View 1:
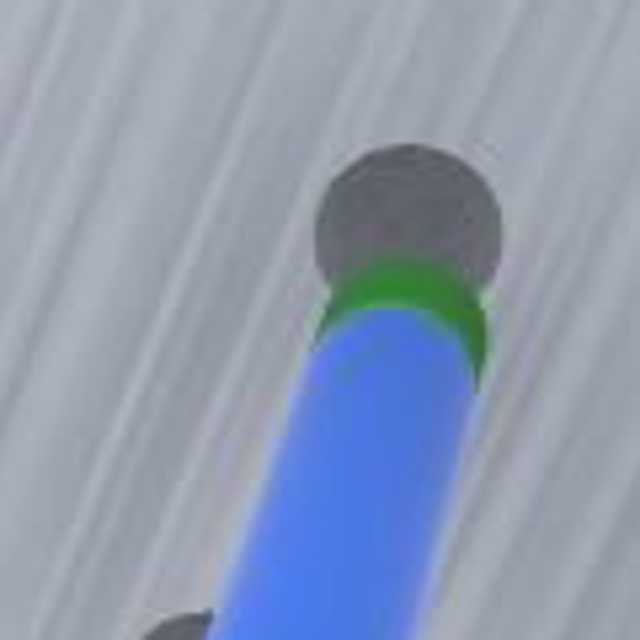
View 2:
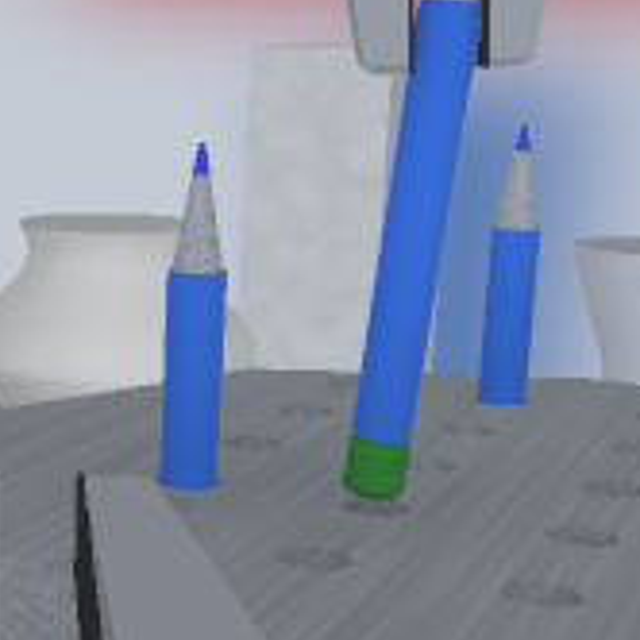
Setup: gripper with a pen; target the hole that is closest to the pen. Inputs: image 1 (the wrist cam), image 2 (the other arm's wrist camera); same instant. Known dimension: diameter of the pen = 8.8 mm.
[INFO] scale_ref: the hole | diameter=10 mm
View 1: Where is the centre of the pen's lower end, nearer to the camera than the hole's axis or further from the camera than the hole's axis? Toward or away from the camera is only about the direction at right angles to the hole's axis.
further
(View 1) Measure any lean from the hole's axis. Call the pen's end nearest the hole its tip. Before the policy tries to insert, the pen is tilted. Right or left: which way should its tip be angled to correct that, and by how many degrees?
Left, 5 degrees
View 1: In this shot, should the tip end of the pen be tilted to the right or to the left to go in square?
It should be tilted to the left.
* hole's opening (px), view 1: (408, 236)
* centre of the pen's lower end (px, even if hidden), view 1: (406, 330)
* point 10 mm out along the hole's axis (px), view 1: (405, 301)
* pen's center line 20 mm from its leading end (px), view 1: (363, 473)
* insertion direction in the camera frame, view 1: [0.08, -0.43, 0.90]
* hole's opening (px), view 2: (375, 507)
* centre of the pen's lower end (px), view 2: (371, 493)
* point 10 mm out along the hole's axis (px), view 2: (379, 439)
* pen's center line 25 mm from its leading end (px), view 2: (399, 325)
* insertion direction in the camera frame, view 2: [-0.01, 0.97, 0.24]
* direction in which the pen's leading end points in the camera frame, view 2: [-0.10, 0.96, 0.25]
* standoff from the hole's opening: 0.7 mm
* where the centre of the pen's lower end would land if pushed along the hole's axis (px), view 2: (371, 498)
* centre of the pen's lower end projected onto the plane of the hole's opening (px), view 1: (406, 325)
